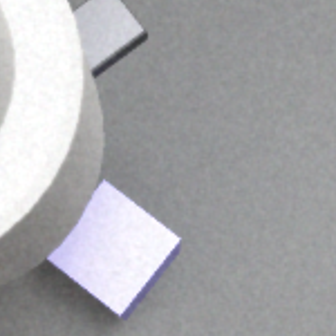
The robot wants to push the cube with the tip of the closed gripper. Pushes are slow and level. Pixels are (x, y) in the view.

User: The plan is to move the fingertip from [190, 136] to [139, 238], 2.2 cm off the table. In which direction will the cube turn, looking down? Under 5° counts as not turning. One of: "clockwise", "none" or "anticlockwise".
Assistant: clockwise

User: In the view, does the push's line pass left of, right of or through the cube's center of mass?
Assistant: Right of it

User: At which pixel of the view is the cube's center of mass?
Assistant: [115, 253]
